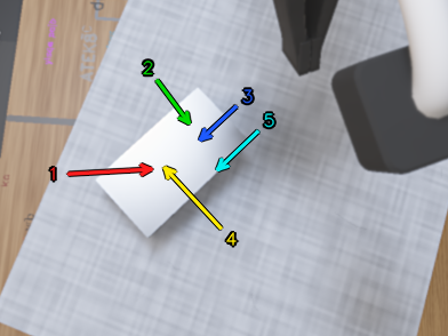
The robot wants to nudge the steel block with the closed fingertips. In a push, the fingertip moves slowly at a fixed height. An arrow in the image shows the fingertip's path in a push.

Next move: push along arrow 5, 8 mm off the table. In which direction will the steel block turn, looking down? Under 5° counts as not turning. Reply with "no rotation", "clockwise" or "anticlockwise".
clockwise
